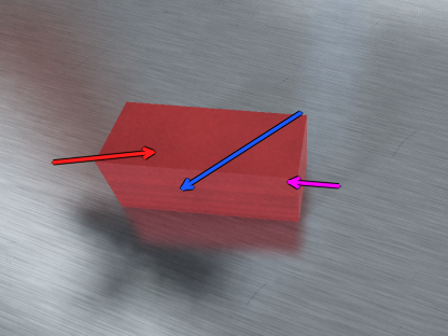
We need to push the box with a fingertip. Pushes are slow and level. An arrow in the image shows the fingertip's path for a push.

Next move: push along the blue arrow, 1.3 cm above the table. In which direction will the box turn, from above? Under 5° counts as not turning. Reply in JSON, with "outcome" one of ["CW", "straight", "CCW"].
{"outcome": "CW"}
